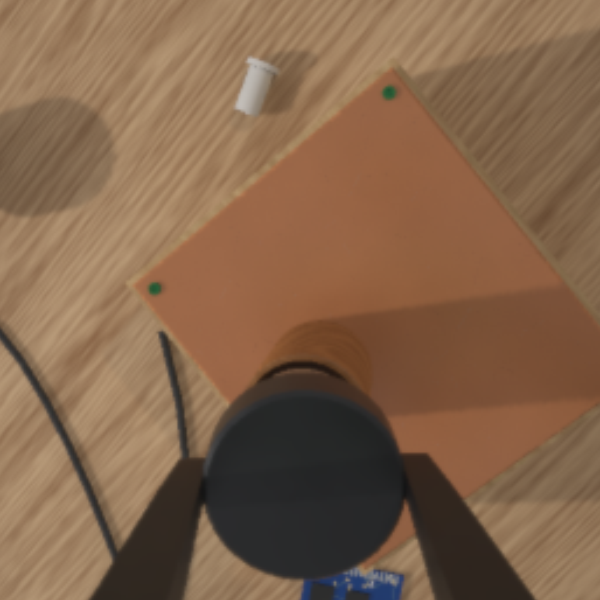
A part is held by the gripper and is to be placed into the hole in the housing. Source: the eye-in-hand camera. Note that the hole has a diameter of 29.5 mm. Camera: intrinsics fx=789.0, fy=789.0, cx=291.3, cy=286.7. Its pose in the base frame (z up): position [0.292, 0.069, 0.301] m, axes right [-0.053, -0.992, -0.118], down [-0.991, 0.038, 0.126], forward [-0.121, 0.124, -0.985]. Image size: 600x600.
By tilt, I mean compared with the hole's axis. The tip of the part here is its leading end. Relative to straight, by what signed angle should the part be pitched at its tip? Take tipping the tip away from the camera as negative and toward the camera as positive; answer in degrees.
-2°

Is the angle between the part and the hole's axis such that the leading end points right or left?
Left

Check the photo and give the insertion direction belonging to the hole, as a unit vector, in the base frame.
[0.00, 0.00, -1.00]

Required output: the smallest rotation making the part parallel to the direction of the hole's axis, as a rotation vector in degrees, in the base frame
[-7, 5, 0]

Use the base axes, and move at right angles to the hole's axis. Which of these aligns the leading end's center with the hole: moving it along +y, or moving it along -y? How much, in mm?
0.0 mm
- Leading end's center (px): (301, 422)
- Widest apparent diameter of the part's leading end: 113 px
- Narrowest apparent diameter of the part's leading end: 106 px
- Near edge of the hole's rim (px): (322, 364)
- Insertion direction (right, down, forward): [0.12, -0.13, 0.98]
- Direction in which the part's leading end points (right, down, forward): [0.00, -0.20, 0.98]
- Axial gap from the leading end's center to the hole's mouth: 3.9 mm
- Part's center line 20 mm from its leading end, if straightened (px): (292, 449)
